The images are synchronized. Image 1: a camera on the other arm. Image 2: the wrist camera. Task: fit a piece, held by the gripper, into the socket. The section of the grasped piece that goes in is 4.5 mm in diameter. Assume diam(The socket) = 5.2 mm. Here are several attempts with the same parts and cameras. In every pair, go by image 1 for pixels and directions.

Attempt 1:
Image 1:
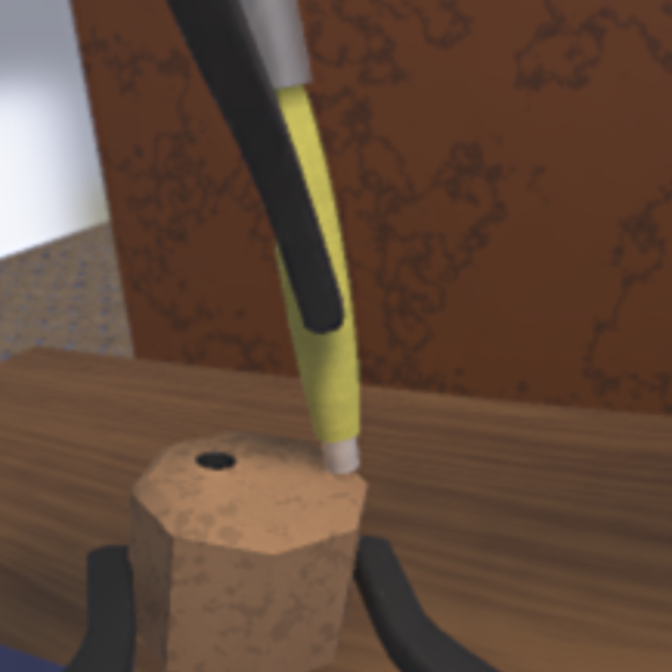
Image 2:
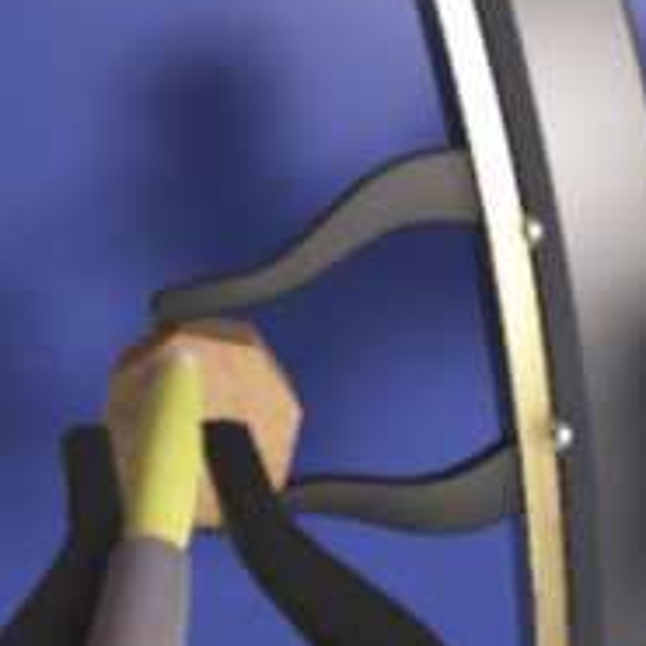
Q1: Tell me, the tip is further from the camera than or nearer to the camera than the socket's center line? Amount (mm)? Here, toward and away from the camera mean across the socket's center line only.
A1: 0.2 mm nearer

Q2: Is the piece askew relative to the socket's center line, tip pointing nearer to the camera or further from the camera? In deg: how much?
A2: 2° nearer

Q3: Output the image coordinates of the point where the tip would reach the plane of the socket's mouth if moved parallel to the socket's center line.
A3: (341, 471)

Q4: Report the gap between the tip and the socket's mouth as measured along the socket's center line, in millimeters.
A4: 0.6

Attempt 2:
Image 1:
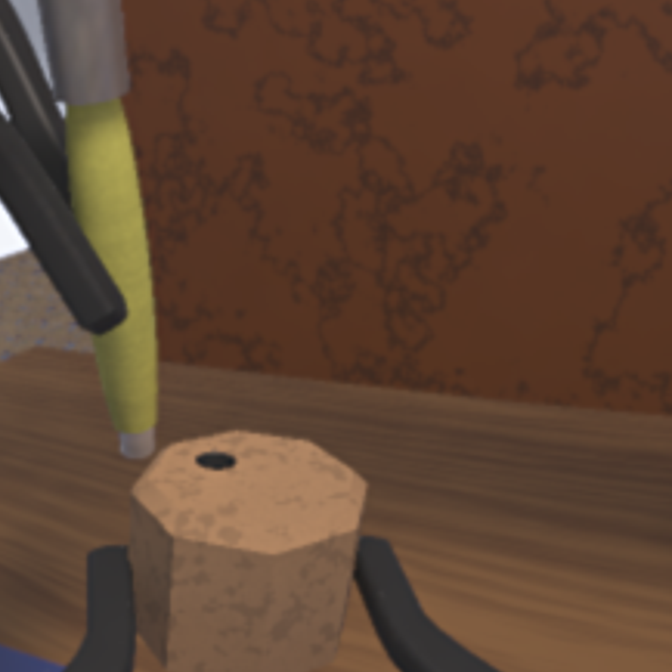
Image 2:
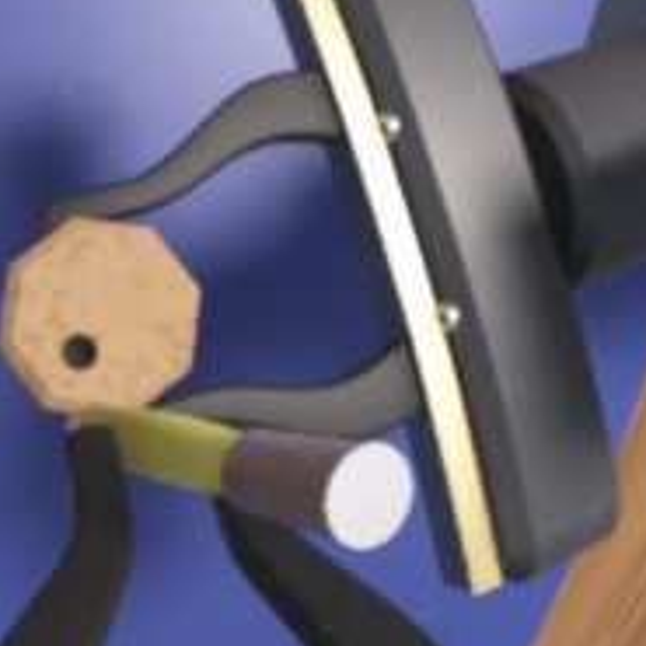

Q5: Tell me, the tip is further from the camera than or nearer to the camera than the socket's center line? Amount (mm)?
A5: 1.4 mm further

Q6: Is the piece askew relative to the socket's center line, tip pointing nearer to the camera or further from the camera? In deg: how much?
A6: 14° further

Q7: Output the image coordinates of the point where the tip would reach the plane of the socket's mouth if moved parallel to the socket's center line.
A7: (138, 453)

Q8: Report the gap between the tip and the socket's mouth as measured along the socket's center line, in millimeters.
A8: 0.7
